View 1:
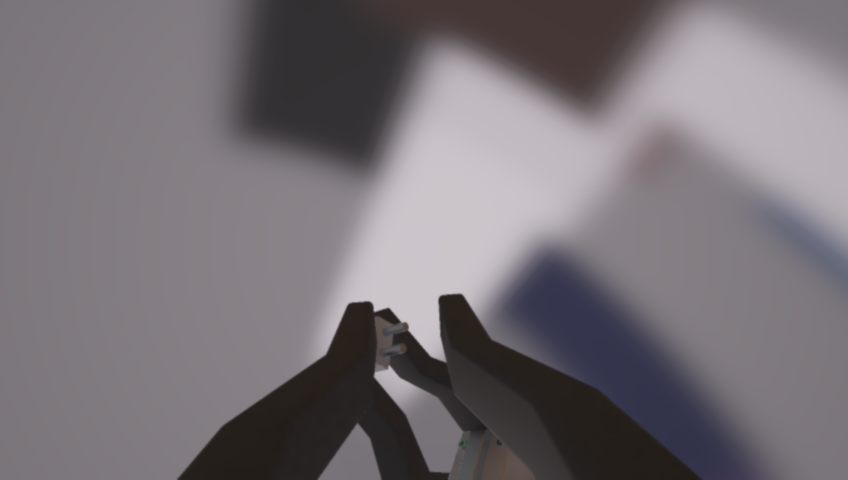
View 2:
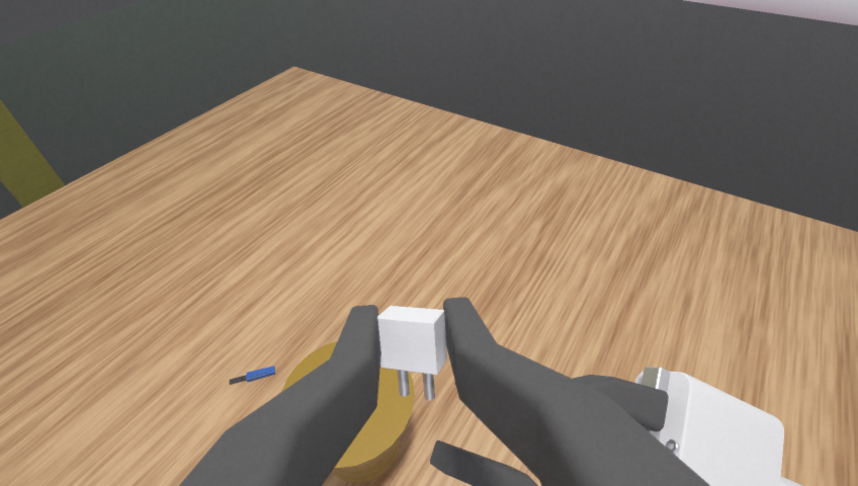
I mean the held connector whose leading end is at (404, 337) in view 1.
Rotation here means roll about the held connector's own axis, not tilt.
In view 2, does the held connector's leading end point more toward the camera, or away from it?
away

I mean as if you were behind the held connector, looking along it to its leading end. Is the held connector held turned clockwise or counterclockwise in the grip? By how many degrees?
24 degrees clockwise

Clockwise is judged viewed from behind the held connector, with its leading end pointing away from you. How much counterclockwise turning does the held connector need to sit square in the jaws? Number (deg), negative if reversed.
24

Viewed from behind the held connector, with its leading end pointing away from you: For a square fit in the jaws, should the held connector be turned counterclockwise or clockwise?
counterclockwise

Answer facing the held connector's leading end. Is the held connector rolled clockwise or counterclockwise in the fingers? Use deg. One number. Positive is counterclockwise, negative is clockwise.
24
